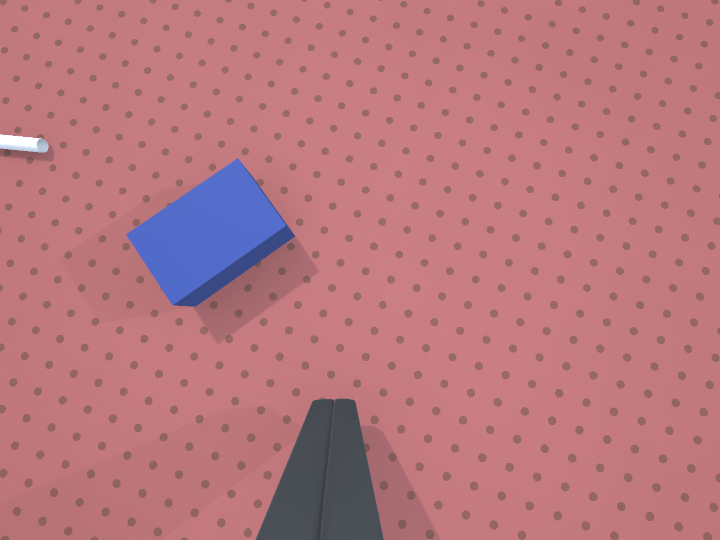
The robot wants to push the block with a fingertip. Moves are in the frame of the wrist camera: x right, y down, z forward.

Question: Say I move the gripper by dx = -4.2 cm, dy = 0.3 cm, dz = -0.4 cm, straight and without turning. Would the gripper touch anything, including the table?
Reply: No.

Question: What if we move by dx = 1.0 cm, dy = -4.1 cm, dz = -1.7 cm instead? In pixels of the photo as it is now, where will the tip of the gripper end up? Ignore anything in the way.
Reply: [369, 284]

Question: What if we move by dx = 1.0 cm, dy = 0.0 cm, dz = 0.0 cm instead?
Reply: [367, 412]

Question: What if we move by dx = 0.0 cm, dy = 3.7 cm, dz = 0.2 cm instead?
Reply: [335, 523]

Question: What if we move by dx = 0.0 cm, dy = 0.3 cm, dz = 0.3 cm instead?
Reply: [336, 417]

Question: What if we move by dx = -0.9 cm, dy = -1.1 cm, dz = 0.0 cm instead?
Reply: [304, 375]

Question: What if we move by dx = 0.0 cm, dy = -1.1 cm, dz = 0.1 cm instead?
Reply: [335, 375]
